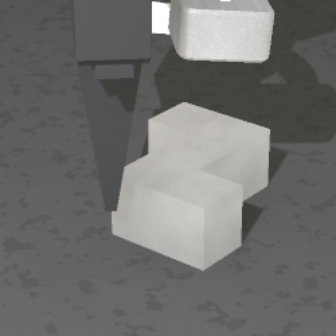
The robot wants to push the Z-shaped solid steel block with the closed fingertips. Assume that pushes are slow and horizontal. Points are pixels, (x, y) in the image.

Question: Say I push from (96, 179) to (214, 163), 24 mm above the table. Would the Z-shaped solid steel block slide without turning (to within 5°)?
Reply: No
